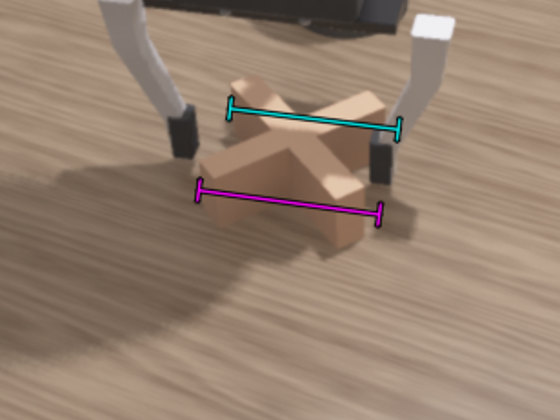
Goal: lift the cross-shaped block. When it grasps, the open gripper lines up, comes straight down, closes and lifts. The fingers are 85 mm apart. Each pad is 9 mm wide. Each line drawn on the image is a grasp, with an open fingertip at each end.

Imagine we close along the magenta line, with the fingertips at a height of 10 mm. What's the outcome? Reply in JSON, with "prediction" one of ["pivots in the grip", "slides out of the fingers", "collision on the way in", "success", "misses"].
{"prediction": "success"}
